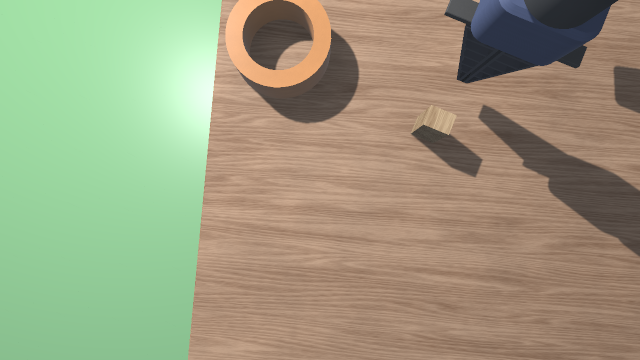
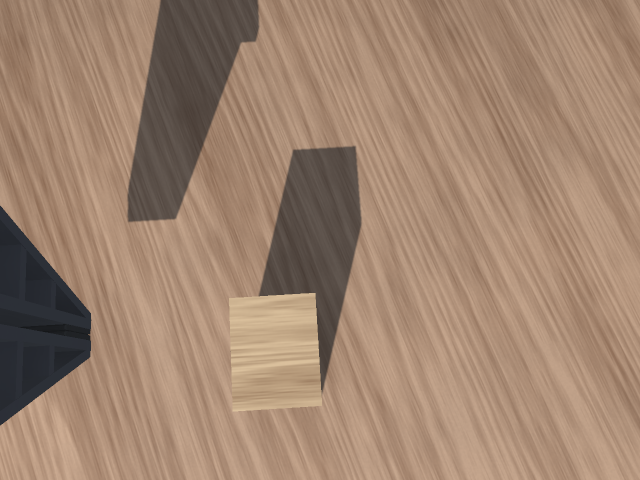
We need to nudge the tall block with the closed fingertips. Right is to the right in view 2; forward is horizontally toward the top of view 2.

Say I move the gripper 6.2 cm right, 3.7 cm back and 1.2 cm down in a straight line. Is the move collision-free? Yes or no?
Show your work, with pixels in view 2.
Path of the gripper's tip: (59, 336) to (295, 478)
Height above the table: 5.0 cm to 3.9 cm
After 4.7 cm, a finger hits the tall block at (233, 411).
Answer: No
